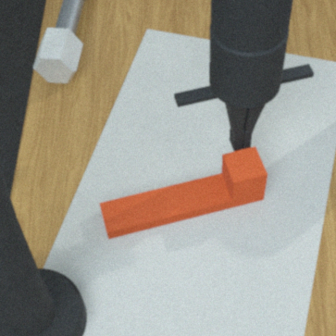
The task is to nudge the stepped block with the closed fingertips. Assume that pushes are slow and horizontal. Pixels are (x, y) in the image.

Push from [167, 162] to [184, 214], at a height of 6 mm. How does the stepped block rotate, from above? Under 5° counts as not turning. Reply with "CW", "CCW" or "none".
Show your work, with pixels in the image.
In the image, it goes mostly down.
The center of mass is at [202, 192].
The push's line passes left of the center of mass.
Pushing down, left of the center of mass, turns it counterclockwise.
Answer: CCW
